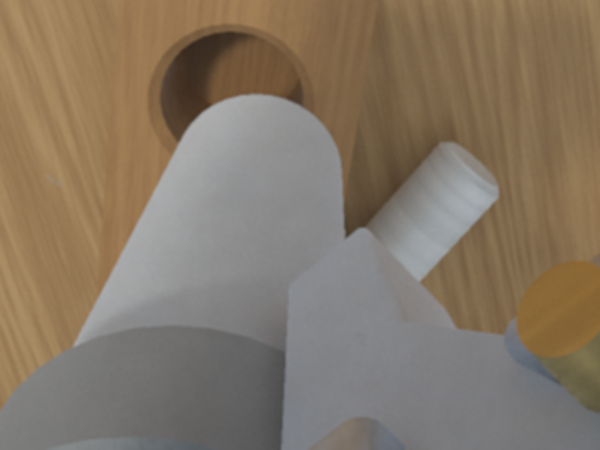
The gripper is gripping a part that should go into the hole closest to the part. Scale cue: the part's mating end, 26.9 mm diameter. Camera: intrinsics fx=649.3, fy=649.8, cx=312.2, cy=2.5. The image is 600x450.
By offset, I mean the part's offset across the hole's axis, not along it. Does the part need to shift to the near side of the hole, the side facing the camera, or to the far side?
near

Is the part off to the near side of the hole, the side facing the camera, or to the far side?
far

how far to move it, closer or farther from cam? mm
closer, 1.5 mm

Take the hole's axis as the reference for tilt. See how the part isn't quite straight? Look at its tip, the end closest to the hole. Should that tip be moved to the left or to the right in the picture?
Left

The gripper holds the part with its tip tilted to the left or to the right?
The tip is tilted to the right.

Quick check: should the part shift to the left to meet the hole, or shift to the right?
It should shift to the left.
